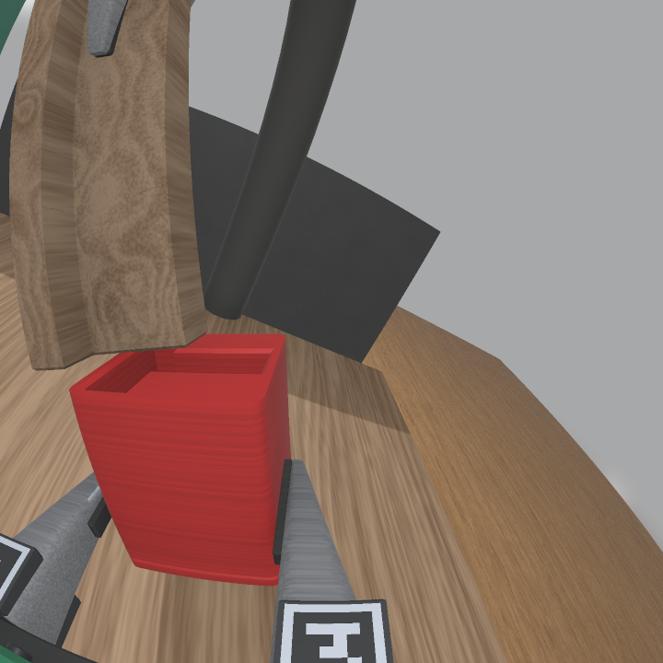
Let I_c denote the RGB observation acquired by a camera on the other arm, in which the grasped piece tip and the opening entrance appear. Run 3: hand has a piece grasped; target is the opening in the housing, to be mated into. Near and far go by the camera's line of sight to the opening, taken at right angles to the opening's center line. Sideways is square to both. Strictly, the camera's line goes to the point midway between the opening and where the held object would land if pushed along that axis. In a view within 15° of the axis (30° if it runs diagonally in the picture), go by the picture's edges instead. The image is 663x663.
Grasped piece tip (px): [132, 346]
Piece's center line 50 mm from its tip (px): [112, 147]
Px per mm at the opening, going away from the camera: 1.4
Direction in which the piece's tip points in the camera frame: [0.09, 0.97, 0.22]
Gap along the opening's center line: 3 mm
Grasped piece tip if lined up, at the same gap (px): [186, 347]
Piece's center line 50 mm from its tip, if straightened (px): [121, 141]
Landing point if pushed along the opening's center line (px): [133, 357]
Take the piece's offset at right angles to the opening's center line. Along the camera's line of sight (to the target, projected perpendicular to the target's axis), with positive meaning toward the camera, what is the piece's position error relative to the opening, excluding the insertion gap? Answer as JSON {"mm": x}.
{"mm": -8}
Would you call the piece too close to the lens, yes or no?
No
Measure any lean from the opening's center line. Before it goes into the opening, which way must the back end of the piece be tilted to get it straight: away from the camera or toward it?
The back end must be tilted 5° toward the camera.
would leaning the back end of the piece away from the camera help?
no
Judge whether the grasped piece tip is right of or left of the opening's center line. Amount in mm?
Left, 13 mm
